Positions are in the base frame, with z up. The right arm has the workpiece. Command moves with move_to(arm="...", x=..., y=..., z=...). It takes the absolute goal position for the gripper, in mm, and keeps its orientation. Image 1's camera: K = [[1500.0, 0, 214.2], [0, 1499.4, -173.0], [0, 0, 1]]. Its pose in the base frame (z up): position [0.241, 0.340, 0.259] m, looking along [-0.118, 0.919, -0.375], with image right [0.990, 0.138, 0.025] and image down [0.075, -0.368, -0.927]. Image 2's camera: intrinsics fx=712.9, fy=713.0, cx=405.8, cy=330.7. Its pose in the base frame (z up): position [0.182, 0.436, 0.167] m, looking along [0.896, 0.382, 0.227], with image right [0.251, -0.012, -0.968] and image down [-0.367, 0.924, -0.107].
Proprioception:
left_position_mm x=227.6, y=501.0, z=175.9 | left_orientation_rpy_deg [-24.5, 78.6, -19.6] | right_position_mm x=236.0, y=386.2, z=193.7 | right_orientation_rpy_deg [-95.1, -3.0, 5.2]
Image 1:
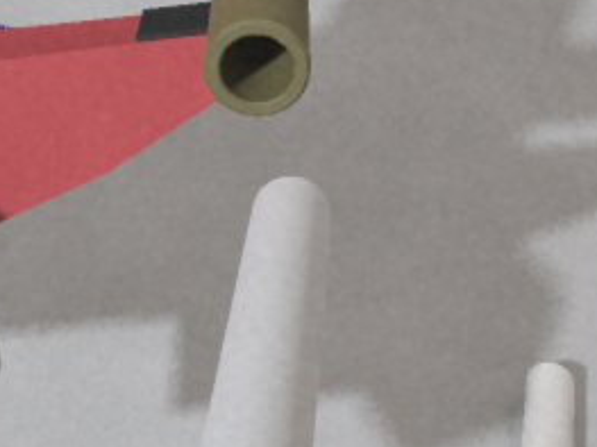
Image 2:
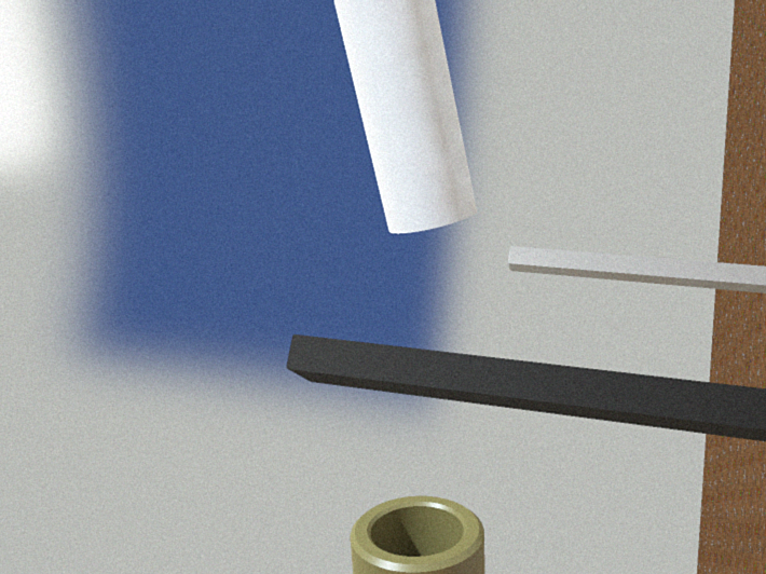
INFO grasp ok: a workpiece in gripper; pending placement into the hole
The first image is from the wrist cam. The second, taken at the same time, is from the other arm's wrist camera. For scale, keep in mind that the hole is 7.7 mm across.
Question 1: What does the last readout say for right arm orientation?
[-95.1, -3.0, 5.2]

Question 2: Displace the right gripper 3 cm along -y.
move_to(arm="right", x=236.0, y=356.2, z=193.7)

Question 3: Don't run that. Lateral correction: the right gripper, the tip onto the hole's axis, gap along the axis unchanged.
move_to(arm="right", x=232.4, y=386.0, z=195.1)
